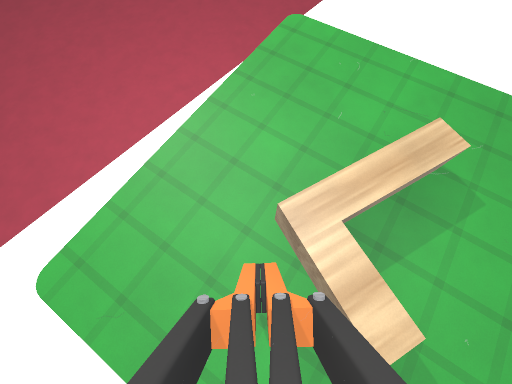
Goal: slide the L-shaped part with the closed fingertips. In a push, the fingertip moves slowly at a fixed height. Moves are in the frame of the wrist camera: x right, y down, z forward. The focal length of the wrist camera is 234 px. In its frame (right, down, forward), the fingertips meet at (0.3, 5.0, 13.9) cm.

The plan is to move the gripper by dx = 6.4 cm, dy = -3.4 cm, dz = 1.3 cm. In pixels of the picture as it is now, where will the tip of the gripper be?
(359, 216)

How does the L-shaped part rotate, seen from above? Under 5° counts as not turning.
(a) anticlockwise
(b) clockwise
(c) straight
c

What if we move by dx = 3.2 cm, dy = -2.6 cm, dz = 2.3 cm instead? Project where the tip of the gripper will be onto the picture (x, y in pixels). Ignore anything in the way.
(305, 225)

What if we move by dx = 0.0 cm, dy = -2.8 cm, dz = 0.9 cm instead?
(260, 226)

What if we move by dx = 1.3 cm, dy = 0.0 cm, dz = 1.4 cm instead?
(280, 268)

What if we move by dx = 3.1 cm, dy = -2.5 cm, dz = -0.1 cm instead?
(313, 233)
